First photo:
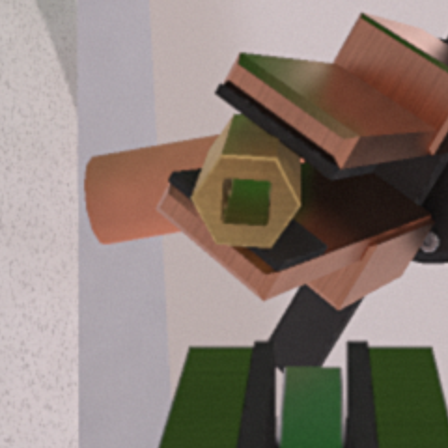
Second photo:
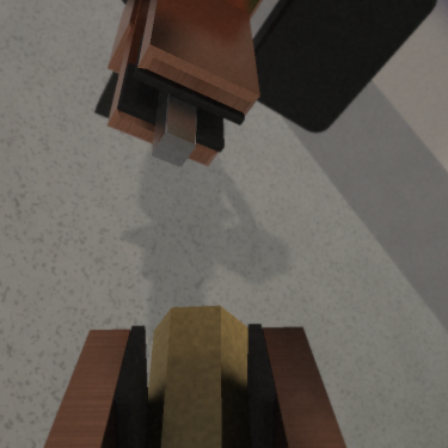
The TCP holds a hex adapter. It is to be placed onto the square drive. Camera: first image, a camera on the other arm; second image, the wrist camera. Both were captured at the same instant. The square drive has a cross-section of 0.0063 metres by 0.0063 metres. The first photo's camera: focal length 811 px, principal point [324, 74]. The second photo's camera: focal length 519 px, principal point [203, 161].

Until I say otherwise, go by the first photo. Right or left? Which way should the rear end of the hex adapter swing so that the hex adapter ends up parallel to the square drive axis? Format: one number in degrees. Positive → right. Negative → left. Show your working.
Leading end at [246, 202]
20 mm back along its center line: [254, 158]
If it were straight, that would be at [257, 158]
The difference has a component of 3.5 px left
At about 6.15 px/mm, that's 3.5 / 6.15 = 0.6 mm
Its rear end leans asin(0.6 / 20) = 2° that way, so its leading end points right
Final answer: 2
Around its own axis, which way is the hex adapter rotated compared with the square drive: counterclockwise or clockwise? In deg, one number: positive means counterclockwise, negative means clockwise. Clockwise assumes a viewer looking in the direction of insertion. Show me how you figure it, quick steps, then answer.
Across its leading end, its midline runs from [194, 199] to [297, 205]
Matched to the square drive, that would run from [194, 202] to [297, 201]
So it's rolled about 4° counterclockwise
Final answer: 4
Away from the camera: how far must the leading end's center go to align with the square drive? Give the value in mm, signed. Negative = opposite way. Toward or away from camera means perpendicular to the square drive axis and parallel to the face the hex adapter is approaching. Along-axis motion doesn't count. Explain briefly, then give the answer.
The first photo: leading end at [246, 202], square drive at [313, 393]
The second photo: leading end at [200, 327], square drive at [173, 150]
Let g be the gap along the axis, d the offset away from the first photo's camera, and s the offset to the right in the first photo
s ≈ -11.0 mm
In the first photo it looks 24.4 mm out along the axis: 0.55 g - 0.83 d - 0.09 s = 24.4
In the second photo it looks 6.5 mm across the axis (right is positive): -0.96 d + 0.26 s = 6.5
Solving: g = 27.8 mm, d = -9.8 mm
Final answer: 9.8
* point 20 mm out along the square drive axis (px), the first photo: [315, 303]
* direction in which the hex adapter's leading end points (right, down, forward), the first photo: [0.03, 0.21, -0.98]
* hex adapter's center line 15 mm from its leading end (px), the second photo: [198, 425]
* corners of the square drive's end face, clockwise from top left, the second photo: [165, 131], [196, 144], [181, 167], [150, 155]
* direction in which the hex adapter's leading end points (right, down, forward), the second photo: [0.02, -0.68, 0.73]
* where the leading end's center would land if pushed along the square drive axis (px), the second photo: [201, 202]
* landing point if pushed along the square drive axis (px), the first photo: [220, 298]
